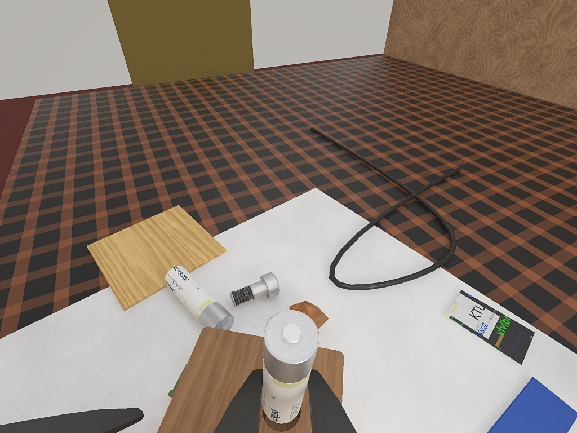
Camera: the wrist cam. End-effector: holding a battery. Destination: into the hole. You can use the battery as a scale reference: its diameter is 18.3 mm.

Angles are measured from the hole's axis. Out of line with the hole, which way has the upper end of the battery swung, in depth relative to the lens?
Toward the lens
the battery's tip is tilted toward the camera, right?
no
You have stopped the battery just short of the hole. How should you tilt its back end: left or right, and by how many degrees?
Left, 3°
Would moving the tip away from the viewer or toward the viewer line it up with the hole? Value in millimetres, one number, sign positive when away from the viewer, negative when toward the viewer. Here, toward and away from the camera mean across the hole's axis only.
-0.1
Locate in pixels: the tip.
[281, 400]
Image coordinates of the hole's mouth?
[281, 408]
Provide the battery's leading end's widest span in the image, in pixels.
44
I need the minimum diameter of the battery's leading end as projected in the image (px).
39
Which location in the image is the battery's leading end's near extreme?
[281, 423]
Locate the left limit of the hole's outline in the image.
[262, 409]
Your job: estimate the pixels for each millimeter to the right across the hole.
2.0
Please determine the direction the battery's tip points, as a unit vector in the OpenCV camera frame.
[-0.06, 0.74, 0.66]
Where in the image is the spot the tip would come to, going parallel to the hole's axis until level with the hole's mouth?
[281, 408]
